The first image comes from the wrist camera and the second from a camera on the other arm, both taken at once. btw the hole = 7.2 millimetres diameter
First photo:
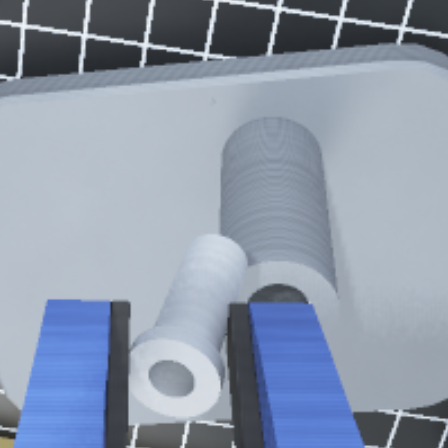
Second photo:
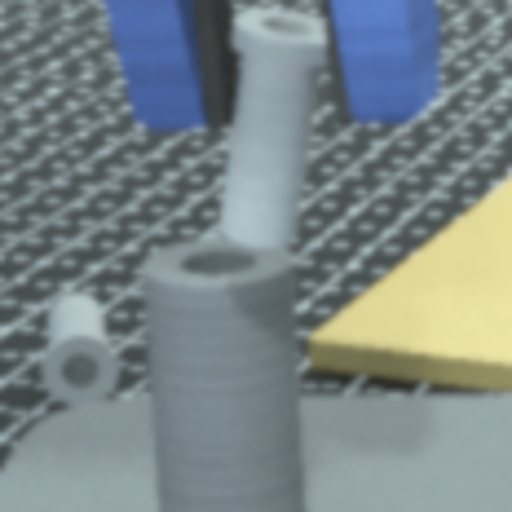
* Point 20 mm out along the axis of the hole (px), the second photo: (206, 55)
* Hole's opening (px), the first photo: (278, 309)
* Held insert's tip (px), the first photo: (216, 261)
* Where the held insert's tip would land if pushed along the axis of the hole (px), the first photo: (217, 223)
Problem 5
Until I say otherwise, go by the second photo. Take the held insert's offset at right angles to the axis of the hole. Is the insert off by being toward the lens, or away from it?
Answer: Toward the lens, 13.5 mm.
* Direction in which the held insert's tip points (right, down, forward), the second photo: [-0.18, 0.92, 0.34]
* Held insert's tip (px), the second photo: (257, 232)
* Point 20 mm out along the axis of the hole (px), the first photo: (283, 434)
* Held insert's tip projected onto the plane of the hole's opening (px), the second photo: (261, 307)
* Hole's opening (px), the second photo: (218, 261)
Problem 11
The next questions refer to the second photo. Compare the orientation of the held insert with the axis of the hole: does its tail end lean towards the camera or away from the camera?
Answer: Towards
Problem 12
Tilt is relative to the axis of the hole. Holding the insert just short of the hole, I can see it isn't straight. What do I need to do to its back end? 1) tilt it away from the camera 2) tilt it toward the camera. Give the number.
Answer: 1
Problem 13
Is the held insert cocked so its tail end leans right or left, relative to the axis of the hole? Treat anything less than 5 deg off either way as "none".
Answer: Right
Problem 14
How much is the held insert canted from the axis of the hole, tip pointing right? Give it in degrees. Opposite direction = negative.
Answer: -11
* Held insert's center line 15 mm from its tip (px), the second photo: (281, 72)
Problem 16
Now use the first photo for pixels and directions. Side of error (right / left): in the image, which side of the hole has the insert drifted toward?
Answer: Left
